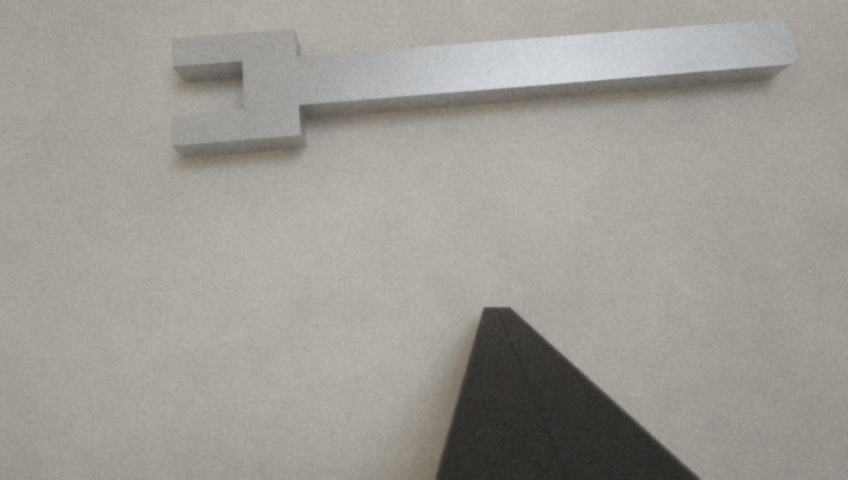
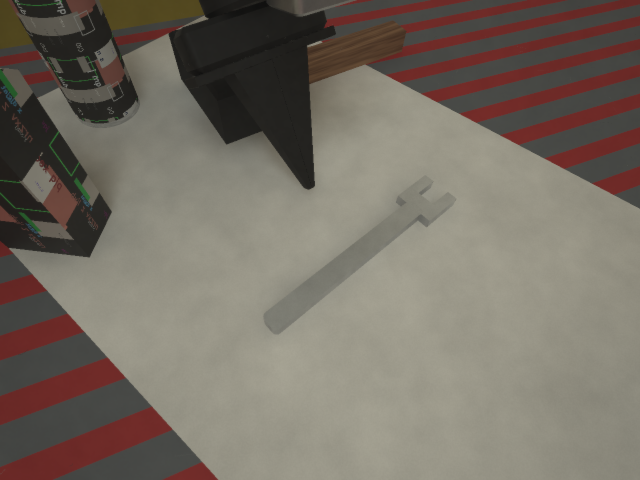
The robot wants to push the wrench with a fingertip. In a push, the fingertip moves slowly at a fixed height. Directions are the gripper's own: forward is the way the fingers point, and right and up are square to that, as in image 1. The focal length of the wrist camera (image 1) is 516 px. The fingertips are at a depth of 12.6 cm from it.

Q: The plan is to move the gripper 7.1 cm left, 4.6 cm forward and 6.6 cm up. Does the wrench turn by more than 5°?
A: Yes
